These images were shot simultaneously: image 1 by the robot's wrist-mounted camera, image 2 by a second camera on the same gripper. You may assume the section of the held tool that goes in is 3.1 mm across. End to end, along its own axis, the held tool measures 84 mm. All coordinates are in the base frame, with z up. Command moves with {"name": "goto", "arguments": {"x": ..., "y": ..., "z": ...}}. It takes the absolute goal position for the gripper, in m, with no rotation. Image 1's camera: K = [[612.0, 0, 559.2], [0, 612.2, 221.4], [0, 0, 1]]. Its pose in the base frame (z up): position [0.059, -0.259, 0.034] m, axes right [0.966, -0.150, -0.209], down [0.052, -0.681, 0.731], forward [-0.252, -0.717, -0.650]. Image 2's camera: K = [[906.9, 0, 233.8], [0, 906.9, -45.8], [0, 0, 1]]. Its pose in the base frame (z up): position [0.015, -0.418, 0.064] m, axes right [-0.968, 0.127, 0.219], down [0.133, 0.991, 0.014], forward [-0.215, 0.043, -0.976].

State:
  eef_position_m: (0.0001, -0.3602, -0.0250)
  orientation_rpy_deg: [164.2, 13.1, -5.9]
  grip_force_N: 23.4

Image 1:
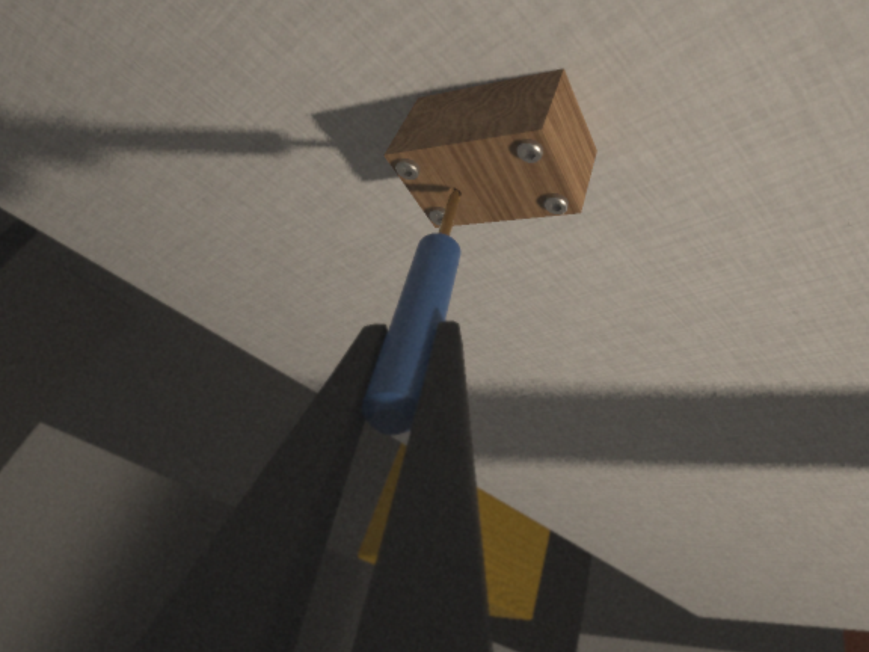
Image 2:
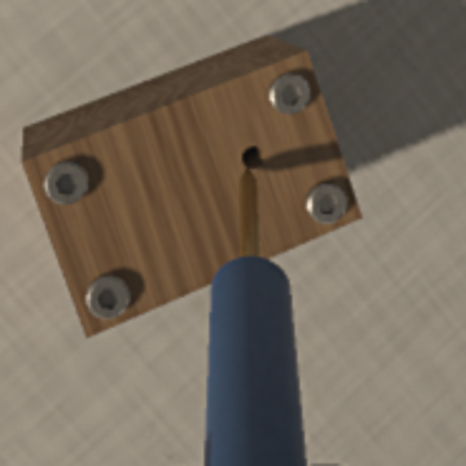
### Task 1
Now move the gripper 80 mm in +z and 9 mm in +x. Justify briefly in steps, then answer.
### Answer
Now at (0.0001, -0.3602, -0.0250)
Move by (0.0090, 0.0000, 0.0800)
x: 0.0001 + 0.0090 = 0.0091
y: -0.3602 + 0.0000 = -0.3602
z: -0.0250 + 0.0800 = 0.0550
Answer: {"name": "goto", "arguments": {"x": 0.0091, "y": -0.3602, "z": 0.0550}}
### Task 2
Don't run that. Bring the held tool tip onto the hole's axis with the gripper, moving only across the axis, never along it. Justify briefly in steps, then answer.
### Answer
Now at (0.0001, -0.3602, -0.0250)
Move by (-0.0012, -0.0015, 0.0000)
x: 0.0001 - 0.0012 = -0.0011
y: -0.3602 - 0.0015 = -0.3617
z: -0.0250 + 0.0000 = -0.0250
Answer: {"name": "goto", "arguments": {"x": -0.0011, "y": -0.3617, "z": -0.0250}}
